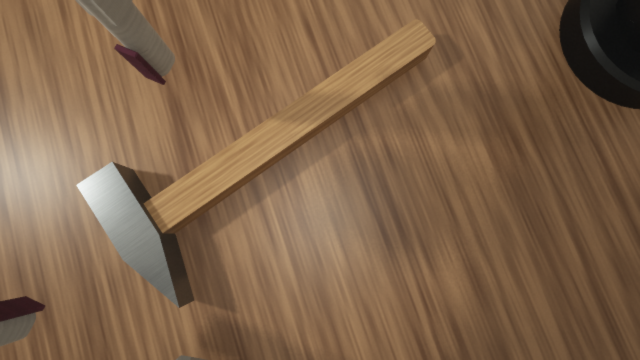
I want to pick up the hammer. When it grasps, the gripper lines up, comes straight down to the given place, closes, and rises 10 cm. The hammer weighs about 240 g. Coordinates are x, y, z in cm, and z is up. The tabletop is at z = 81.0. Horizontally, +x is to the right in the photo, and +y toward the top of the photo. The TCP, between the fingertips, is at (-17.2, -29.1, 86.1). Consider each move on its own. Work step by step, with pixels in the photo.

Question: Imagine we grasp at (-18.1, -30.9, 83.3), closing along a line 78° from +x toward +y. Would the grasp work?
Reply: Open fingertips: (79, 338) and (142, 134)
Their height above the table: 2.3 cm
Way in: clear.
Between the pads: nothing. They close 0.3 cm short of it.
Answer: No.

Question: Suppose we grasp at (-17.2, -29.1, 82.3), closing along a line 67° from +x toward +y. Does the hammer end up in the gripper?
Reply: Open fingertips: (96, 287) and (187, 112)
Their height above the table: 1.3 cm
Way in: clear.
The fingers overlap it by 0.8 cm from their tips.
Width at the pads: 2.8 cm
Once gripped, the pads press on it about 15° from head-on.
Weight: about 240 g
Center of mass: (159, 212), 1.3 cm horizontally from the middle of where it's gripped
The pads can hold that.
Answer: Yes

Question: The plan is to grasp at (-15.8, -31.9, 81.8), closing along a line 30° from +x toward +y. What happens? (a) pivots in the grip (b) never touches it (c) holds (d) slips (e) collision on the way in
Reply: Open fingertips: (84, 301) and (255, 203)
Their height above the table: 0.8 cm
Way in: clear.
The fingers overlap it by 1.3 cm from their tips.
Width at the pads: 1.8 cm
Once gripped, the pads press on it about 15° from head-on.
Weight: about 240 g
Center of mass: (159, 212), 2.4 cm horizontally from the middle of where it's gripped
The pads can hold that.
Answer: c

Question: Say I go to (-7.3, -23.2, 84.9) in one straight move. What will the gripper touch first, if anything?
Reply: Path of the gripper's tip: (98, 185) to (334, 68)
Height above the table: 5.1 cm to 3.9 cm
Nothing is in the way.
Answer: Nothing

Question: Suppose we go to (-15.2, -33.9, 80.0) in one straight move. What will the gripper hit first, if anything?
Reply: Path of the gripper's tip: (98, 185) to (192, 285)
Height above the table: 5.1 cm to -1.0 cm
After 4.7 cm, a finger hits the hammer at (204, 161).
Answer: The hammer

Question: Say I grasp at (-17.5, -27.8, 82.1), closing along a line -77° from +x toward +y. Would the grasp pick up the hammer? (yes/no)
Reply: Open fingertips: (129, 88) and (156, 267)
Their height above the table: 1.1 cm
Way in: a finger hits the hammer at (154, 286).
Answer: no

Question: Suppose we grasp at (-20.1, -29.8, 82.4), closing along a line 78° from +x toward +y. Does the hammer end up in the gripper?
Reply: Open fingertips: (52, 309) and (114, 119)
Their height above the table: 1.4 cm
Way in: clear.
The fingers overlap it by 0.6 cm from their tips.
They meet a corner or a slope.
That's too steep for friction to hold.
Answer: No
